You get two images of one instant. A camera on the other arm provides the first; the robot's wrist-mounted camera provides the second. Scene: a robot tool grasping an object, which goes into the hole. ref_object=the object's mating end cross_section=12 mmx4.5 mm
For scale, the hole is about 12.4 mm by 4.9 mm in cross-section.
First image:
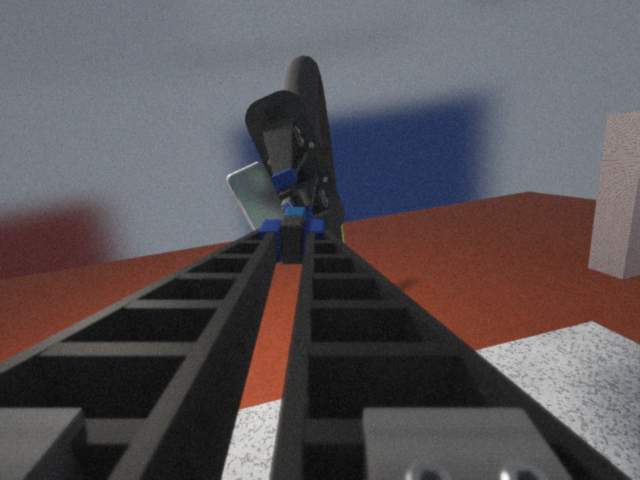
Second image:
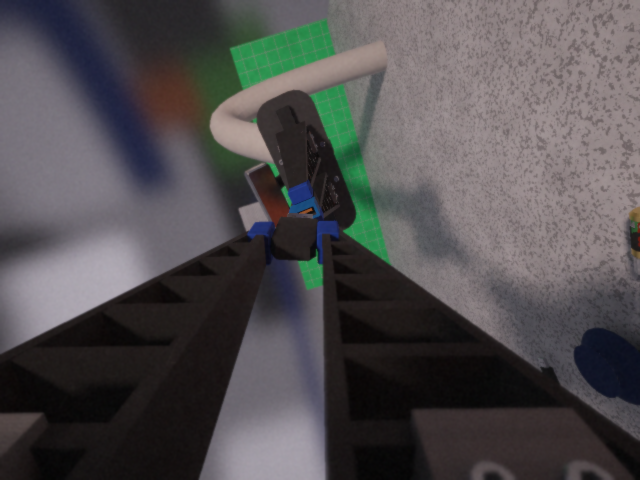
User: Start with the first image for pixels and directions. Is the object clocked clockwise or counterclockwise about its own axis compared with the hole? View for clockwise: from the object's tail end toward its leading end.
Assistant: Clockwise

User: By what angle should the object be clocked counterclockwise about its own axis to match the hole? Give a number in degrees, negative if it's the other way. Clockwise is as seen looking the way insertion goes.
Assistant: +26.1

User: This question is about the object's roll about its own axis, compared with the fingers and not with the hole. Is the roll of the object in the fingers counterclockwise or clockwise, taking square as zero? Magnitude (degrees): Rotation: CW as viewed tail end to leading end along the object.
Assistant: 4.1° clockwise

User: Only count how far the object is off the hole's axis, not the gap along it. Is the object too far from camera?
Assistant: Yes

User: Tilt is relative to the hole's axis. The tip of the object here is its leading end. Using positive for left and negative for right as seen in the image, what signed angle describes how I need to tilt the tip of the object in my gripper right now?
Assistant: 2.3°
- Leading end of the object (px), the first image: (290, 213)
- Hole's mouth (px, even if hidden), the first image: (296, 223)
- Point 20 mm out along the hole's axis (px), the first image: (299, 211)
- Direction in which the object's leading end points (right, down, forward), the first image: [0.04, 0.36, -0.93]
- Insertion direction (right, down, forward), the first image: [0.00, 0.36, -0.93]
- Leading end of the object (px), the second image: (300, 217)
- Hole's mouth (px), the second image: (304, 214)
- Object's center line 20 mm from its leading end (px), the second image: (297, 230)
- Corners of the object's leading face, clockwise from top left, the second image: (288, 212), (312, 213), (312, 222), (287, 221)
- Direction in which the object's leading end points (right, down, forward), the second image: [0.00, -0.35, 0.94]
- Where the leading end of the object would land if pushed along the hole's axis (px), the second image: (301, 207)
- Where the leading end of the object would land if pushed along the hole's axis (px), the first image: (287, 224)
